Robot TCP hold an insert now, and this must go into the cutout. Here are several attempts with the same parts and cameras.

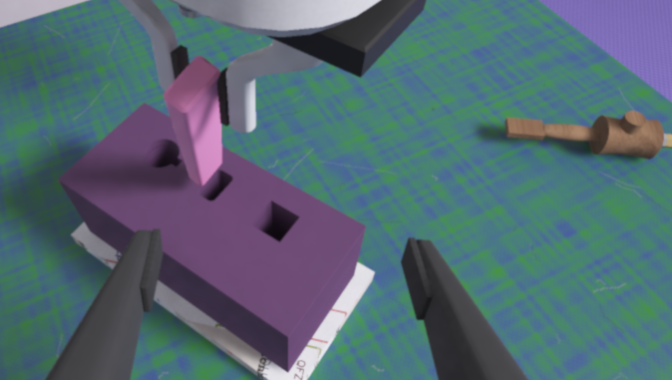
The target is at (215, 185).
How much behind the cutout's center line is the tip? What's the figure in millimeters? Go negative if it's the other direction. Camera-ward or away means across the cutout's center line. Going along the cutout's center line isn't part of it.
+1.9
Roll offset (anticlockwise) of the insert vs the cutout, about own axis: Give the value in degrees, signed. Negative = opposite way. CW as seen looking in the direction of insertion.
-2
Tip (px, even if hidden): (205, 169)
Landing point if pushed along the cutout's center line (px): (208, 183)
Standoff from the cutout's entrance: 9.9 mm

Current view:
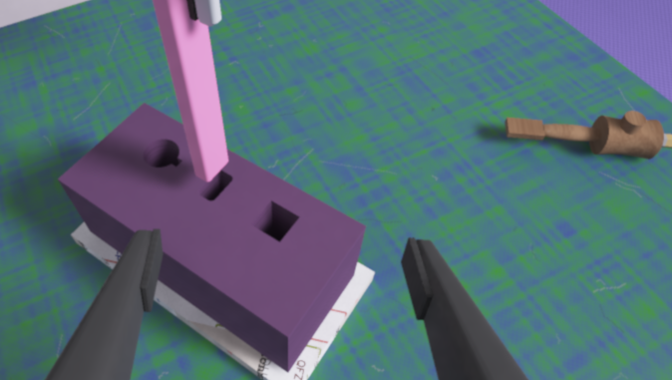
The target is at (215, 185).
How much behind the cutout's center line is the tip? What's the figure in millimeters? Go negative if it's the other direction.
0.0
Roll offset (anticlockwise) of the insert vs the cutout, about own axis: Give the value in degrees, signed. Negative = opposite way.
0
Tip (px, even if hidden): (212, 168)
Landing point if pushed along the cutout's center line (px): (215, 185)
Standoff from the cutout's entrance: 12.0 mm

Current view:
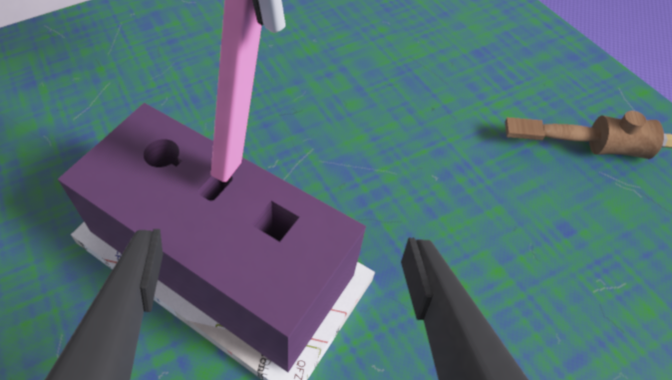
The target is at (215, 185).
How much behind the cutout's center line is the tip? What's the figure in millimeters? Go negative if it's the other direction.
+0.1
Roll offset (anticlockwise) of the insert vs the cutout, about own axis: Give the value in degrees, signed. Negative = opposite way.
+8
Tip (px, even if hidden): (226, 169)
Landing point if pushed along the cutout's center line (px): (228, 182)
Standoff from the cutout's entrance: 9.8 mm

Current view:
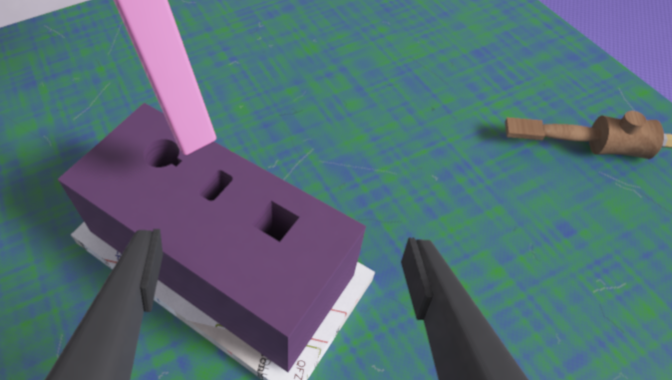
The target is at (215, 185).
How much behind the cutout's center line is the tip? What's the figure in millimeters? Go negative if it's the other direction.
-0.1
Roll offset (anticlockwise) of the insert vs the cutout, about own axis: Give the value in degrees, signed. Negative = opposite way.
-25
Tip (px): (197, 143)
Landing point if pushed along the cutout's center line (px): (207, 187)
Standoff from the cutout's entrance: 29.3 mm

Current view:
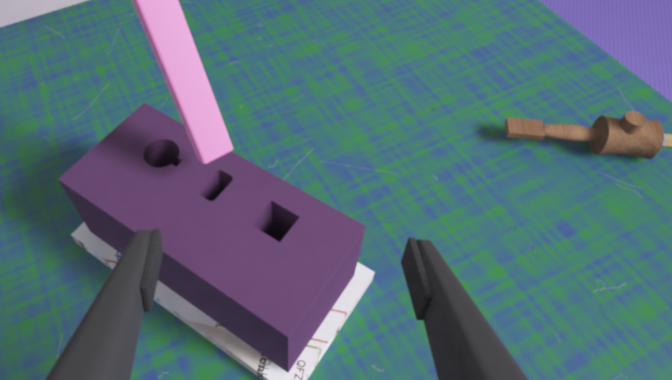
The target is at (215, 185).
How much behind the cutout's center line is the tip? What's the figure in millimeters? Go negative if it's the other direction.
+2.0
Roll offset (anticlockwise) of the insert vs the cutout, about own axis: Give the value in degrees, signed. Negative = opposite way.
-23
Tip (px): (216, 155)
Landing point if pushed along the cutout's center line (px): (220, 180)
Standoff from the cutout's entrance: 17.4 mm

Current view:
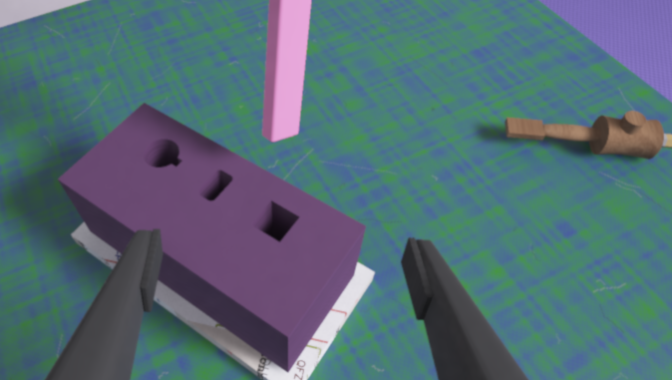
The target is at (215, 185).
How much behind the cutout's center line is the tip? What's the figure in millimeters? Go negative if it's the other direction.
+6.7
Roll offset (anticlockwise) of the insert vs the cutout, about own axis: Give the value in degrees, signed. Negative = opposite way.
-19
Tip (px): (280, 135)
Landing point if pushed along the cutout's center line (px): (280, 165)
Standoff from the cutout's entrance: 20.3 mm

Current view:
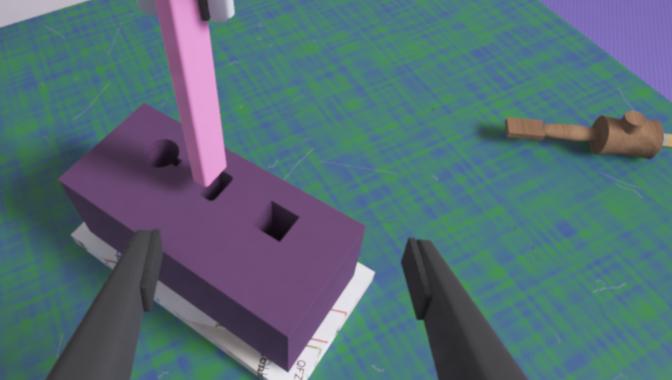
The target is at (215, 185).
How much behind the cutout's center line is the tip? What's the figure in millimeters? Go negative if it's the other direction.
-1.1
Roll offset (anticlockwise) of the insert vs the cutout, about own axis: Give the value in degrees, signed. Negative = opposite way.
+1
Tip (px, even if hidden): (210, 173)
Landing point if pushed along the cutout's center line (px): (213, 187)
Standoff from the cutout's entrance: 10.4 mm

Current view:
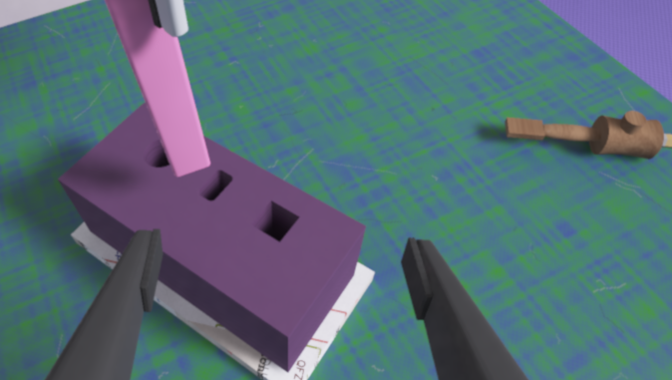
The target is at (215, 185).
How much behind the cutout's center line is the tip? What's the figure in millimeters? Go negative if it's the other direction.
-7.9
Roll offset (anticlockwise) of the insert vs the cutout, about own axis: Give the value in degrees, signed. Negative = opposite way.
-33
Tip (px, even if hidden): (190, 164)
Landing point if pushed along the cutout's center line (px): (200, 204)
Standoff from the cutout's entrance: 27.3 mm
